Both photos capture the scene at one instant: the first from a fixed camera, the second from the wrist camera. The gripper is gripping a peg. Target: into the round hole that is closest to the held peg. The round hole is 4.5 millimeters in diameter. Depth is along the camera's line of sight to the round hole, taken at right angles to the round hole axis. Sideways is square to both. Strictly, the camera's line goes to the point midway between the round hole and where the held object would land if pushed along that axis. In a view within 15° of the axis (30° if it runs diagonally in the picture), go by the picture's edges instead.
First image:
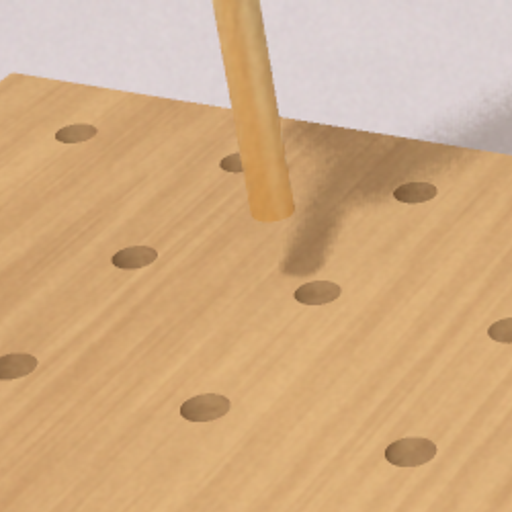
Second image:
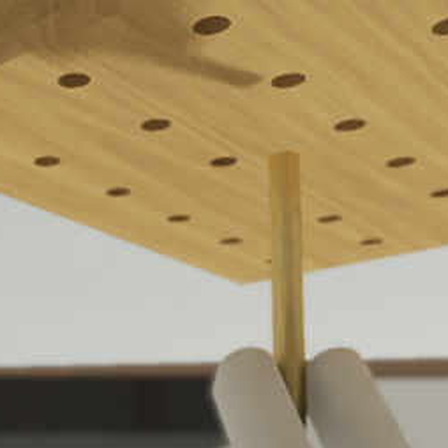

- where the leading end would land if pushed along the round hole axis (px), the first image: (287, 300)
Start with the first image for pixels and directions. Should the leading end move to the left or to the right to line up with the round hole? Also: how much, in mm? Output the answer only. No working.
2.9 mm right
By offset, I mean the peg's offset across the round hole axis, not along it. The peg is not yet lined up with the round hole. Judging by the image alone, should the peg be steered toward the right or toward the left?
Toward the right
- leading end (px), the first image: (272, 211)
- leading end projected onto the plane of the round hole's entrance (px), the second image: (280, 90)
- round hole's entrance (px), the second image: (287, 80)
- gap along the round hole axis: 9.5 mm
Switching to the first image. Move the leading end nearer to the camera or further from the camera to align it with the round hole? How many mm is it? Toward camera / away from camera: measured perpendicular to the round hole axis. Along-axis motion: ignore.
0.6 mm further
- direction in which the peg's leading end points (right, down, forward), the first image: [0.05, 0.79, 0.61]
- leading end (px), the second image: (283, 156)
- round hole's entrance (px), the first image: (317, 292)
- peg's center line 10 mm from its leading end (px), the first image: (255, 111)
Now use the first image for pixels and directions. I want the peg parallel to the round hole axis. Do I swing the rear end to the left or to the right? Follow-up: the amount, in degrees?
1 deg right
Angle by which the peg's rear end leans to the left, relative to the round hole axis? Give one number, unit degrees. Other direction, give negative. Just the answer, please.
+1
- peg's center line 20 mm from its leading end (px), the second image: (287, 300)
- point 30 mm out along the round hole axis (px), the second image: (298, 298)
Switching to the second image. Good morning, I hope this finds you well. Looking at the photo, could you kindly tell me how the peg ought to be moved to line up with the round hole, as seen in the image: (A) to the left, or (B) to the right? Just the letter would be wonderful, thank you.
B
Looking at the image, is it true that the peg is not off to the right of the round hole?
Yes
